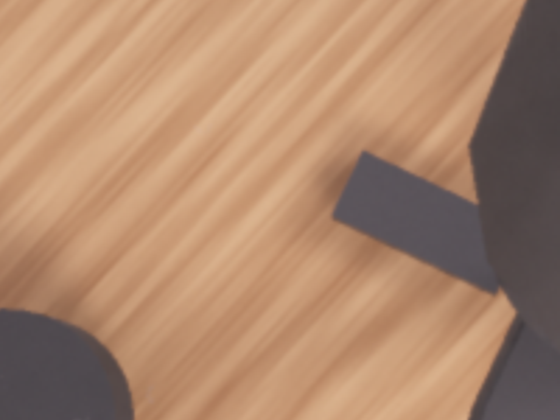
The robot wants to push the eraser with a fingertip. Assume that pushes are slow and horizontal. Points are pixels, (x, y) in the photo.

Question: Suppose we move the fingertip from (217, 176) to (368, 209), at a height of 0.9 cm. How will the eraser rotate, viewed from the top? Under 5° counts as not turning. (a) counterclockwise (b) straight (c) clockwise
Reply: b
